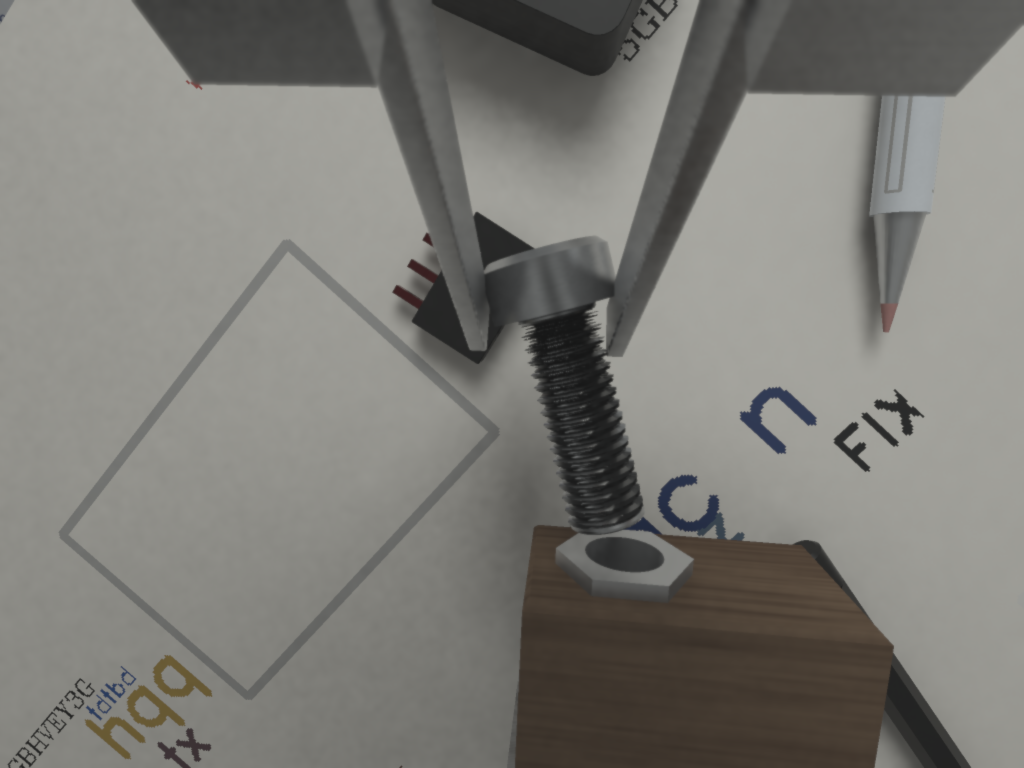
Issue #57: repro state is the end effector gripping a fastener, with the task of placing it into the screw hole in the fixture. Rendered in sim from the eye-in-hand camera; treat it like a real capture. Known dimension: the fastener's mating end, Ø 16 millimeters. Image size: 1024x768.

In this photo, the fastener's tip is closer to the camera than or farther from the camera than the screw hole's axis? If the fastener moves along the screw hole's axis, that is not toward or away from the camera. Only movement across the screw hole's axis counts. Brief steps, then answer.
Tip at (607, 518), screw hole at (624, 553)
Gap along the axis ≈ 8.4 mm
Pushed straight in, it lands at (604, 557)
Its miss has a component of 6.6 px closer to the camera
Scale that way ≈ 2.14 px/mm
Offset = 6.6 / 2.14 = 3.1 mm
So: closer

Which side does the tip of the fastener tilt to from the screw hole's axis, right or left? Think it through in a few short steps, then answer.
Tip at (607, 518)
50 mm back along its center line: (547, 276)
If it were straight, that would be at (625, 267)
The difference has a component of 76.2 px left
At about 5.29 px/mm, that's 76.2 / 5.29 = 14.4 mm
Its rear end leans asin(14.4 / 50) = 17° that way, so its tip points right
So: right

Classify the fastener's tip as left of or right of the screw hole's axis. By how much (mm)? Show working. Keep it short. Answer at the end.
Tip at (607, 518), screw hole at (624, 553)
Gap along the axis ≈ 8.4 mm
Pushed straight in, it lands at (604, 557)
Its miss has a component of 19.0 px left
Scale that way ≈ 4.95 px/mm
Offset = 19.0 / 4.95 = 3.8 mm
So: 3.8 mm left

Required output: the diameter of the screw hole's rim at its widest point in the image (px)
80

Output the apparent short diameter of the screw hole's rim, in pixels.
34

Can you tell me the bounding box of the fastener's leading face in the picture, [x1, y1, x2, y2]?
[572, 503, 643, 535]

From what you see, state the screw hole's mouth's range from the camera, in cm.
12.8 cm

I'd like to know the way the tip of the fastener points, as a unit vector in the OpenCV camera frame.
[0.25, 0.96, 0.12]

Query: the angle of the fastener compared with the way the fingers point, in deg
67

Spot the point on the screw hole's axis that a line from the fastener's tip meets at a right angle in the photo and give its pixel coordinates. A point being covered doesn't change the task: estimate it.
(627, 515)
